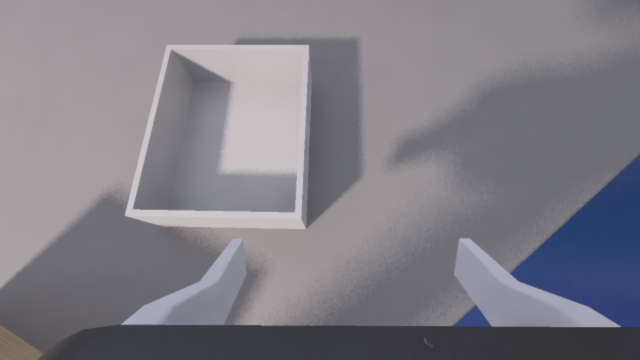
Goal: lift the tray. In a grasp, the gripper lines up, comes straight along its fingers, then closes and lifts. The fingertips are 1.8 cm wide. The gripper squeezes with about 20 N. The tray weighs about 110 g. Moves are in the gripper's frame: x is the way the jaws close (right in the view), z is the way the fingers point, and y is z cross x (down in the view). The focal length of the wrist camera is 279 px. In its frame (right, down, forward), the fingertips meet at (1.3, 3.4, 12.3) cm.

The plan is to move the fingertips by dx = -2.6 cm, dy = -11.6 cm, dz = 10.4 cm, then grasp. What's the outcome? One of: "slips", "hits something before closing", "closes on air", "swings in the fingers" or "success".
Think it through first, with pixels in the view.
Open fingertips: (234, 24) and (370, 21)
Their height above the table: 7.0 cm
Way in: clear.
Between the pads: nothing. They close 2.6 cm short of it.
Answer: closes on air

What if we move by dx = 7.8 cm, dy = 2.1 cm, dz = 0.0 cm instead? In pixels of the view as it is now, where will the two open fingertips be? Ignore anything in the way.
(417, 298) and (624, 298)

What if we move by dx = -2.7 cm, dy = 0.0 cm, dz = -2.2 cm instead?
(156, 290) and (408, 291)

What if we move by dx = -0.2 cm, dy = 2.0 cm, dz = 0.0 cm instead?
(243, 295) and (445, 295)

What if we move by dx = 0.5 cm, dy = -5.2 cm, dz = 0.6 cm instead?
(250, 138) and (479, 135)

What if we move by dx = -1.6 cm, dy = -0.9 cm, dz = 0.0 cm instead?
(206, 240) and (420, 239)

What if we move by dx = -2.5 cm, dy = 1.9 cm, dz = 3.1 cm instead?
(219, 256) and (382, 256)

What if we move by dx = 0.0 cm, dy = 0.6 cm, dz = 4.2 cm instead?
(265, 226) and (423, 226)
